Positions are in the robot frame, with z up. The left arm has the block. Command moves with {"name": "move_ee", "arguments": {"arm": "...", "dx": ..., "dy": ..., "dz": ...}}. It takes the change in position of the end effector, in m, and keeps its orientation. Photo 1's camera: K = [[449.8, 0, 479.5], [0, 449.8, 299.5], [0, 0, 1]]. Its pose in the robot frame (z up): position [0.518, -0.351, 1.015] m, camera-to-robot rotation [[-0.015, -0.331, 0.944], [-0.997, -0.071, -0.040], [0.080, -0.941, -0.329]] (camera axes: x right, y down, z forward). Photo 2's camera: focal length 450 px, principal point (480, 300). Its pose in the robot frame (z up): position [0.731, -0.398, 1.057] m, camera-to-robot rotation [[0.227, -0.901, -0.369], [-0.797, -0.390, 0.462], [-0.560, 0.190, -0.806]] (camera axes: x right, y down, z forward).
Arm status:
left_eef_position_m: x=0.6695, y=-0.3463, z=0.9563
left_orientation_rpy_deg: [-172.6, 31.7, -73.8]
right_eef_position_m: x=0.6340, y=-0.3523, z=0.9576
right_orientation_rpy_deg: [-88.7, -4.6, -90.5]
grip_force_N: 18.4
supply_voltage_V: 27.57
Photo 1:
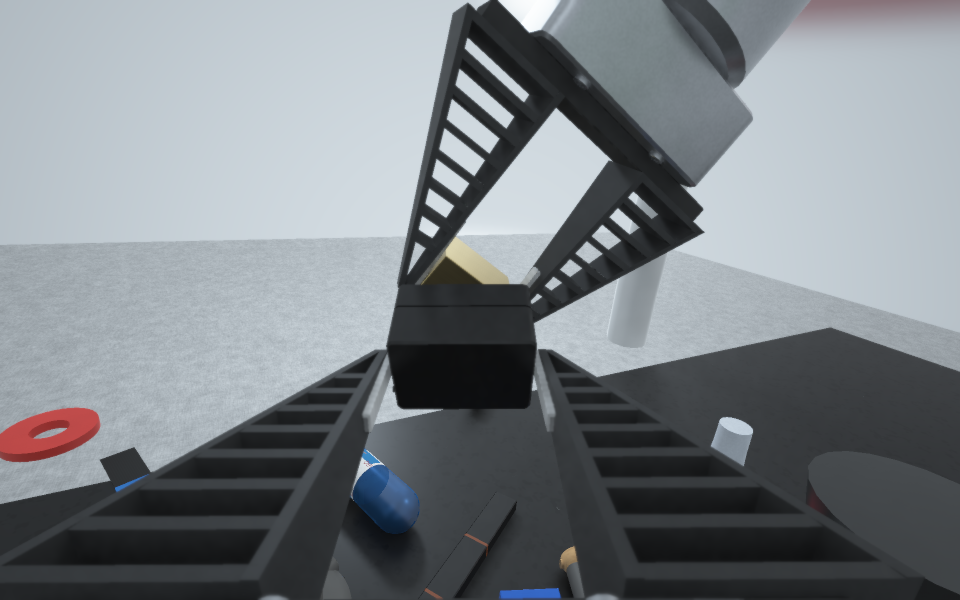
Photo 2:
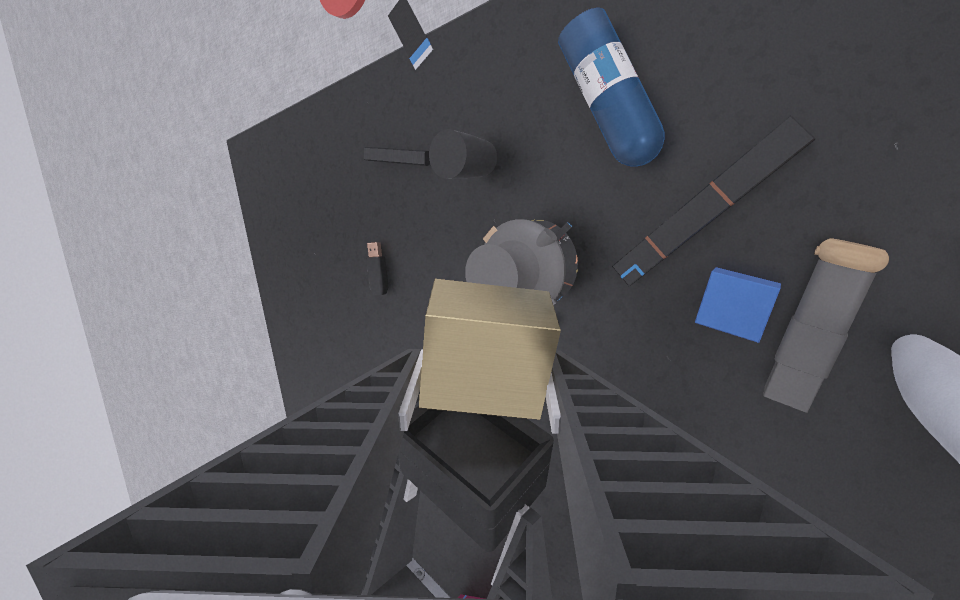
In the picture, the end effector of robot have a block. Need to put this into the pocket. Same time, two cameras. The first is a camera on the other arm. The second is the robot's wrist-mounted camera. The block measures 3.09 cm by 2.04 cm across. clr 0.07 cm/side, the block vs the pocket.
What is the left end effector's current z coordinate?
0.9563 m

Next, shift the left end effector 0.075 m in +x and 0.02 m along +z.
{"name": "move_ee", "arguments": {"arm": "left", "dx": 0.0750, "dy": 0.0000, "dz": 0.0200}}
